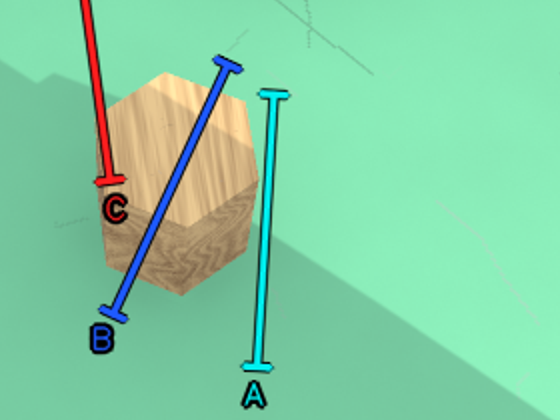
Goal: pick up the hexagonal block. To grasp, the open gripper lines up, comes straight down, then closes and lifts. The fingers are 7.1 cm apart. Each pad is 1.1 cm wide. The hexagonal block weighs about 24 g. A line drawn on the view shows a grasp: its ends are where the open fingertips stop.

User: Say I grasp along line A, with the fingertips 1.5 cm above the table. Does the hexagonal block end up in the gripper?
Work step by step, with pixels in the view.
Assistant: Open fingertips: (257, 367) and (273, 94)
Way in: clear.
The fingers overlap it by 2.3 cm from their tips.
They only catch its edge, so the first finger pushes it aside.
Answer: No
